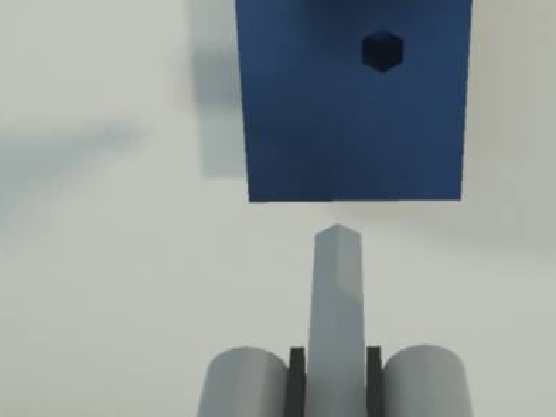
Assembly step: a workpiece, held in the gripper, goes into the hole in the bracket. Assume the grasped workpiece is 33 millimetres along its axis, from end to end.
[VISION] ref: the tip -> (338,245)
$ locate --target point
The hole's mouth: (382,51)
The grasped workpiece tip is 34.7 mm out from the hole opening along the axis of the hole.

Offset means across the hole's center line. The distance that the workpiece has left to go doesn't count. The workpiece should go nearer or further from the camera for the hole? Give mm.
Nearer, 13.1 mm.

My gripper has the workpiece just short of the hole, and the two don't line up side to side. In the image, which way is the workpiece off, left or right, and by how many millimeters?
Left, 7.6 mm

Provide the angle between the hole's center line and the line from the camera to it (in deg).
23

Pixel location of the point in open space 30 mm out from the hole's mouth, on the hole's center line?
(391,139)

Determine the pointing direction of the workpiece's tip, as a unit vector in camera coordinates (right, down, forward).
[-0.02, -0.38, 0.93]

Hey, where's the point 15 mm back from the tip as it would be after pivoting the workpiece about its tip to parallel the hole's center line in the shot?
(337,326)

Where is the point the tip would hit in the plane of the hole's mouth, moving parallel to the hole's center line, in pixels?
(340,121)
